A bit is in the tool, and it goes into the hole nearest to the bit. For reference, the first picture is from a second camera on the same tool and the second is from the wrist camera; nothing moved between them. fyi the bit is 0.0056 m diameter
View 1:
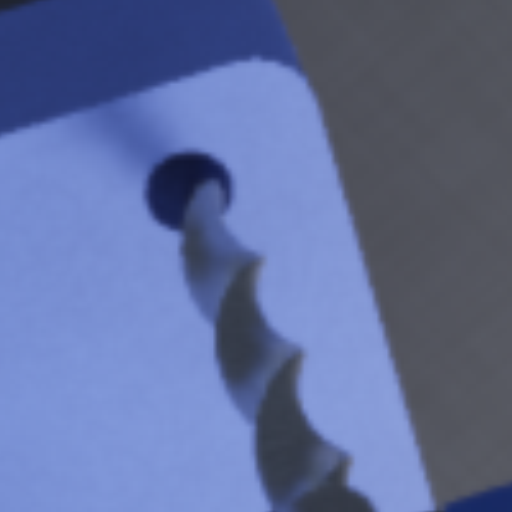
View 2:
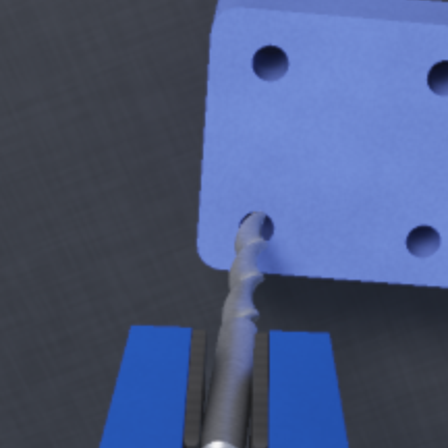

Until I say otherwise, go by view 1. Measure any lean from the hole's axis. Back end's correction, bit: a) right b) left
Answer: b

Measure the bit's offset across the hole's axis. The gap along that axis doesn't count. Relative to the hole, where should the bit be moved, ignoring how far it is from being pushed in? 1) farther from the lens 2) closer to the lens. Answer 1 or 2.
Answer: 2

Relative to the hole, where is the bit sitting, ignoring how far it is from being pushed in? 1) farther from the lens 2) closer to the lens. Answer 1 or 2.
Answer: 1

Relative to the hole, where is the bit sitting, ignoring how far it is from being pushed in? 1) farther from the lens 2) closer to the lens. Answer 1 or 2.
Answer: 1
